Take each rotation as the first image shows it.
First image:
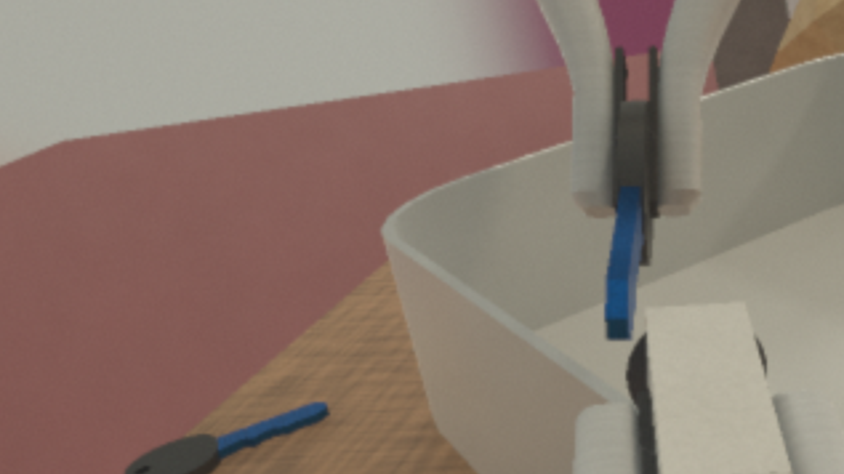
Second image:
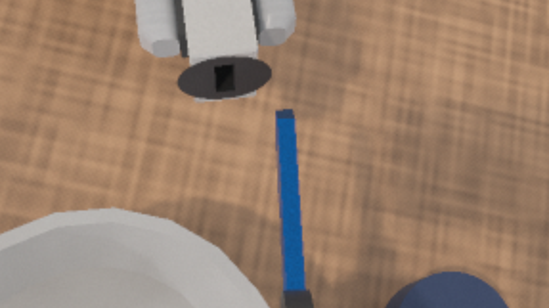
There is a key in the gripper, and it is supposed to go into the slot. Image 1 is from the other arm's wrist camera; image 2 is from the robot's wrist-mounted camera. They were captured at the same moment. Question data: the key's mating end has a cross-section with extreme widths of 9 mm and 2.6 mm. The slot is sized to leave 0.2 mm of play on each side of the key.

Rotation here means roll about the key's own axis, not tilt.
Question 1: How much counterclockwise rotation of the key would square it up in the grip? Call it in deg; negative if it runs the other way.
0

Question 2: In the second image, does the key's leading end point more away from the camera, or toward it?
away
